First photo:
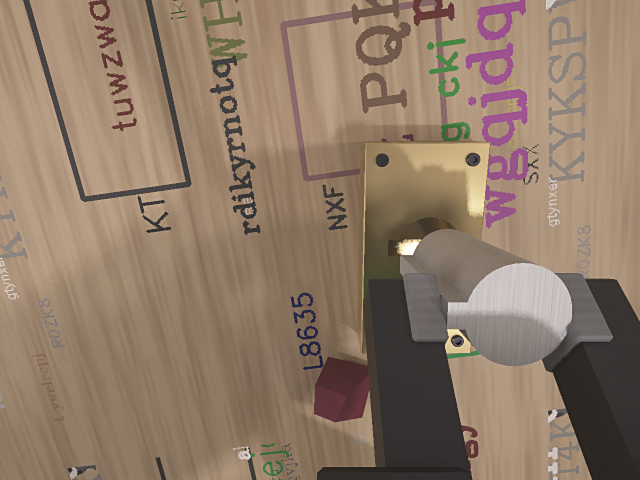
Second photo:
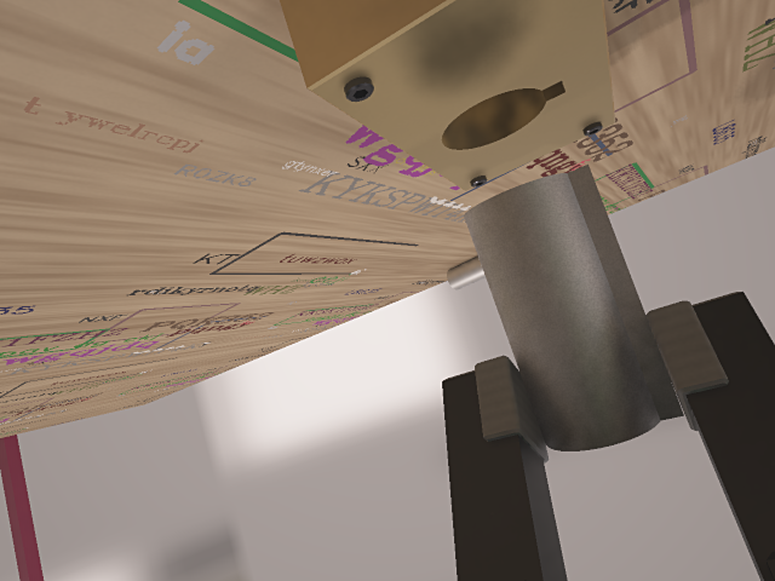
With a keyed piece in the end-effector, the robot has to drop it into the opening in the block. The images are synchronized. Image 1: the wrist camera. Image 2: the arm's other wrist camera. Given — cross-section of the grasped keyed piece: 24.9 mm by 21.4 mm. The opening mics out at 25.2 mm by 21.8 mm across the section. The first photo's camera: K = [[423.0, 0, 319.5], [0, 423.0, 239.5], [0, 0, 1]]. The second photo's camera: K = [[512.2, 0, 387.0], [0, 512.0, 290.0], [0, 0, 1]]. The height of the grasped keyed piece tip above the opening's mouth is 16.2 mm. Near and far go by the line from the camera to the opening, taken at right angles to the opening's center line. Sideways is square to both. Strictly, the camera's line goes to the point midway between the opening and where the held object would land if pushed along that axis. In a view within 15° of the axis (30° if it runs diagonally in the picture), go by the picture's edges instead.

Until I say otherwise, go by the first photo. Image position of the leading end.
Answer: [445, 263]

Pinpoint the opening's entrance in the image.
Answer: [429, 248]

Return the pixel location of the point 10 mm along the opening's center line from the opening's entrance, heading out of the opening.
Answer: [437, 256]

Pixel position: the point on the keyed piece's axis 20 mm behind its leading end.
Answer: [469, 280]

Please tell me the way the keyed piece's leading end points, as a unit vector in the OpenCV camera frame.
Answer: [-0.01, -0.17, 0.99]

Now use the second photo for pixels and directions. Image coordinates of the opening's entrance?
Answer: [493, 121]

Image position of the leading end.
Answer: [515, 196]

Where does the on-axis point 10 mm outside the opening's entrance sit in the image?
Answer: [510, 166]

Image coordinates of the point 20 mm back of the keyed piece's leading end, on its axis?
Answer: [551, 293]

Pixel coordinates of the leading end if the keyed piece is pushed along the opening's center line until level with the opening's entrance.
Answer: [488, 123]

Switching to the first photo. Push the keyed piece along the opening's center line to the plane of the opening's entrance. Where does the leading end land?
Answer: [432, 248]

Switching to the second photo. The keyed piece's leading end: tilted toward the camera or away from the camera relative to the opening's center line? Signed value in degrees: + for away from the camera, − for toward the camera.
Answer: -5

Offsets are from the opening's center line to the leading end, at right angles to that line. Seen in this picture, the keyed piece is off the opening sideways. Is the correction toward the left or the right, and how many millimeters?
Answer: Toward the right, 1.0 mm

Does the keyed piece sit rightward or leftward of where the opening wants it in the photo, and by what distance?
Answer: Leftward, 1.0 mm

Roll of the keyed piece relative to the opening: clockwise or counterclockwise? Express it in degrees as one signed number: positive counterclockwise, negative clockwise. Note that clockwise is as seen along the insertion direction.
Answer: 0

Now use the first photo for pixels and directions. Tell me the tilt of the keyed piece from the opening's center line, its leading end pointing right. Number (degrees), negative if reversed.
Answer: -1

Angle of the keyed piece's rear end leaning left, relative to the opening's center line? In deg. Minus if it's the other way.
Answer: -1
